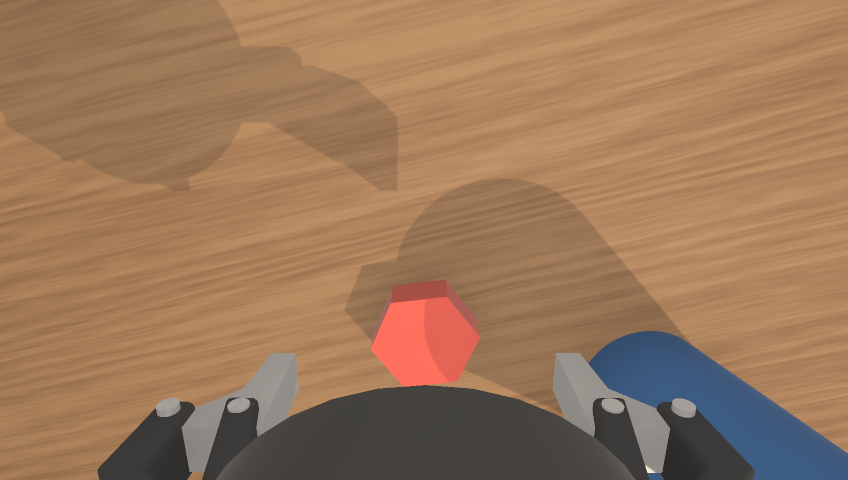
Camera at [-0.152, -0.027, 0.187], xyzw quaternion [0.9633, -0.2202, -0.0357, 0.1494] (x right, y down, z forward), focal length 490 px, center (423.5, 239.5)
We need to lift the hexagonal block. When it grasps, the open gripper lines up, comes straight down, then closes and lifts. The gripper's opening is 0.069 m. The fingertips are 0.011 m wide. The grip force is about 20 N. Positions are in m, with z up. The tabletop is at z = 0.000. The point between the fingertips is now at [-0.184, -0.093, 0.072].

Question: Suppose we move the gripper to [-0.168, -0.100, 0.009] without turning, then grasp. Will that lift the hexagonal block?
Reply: No
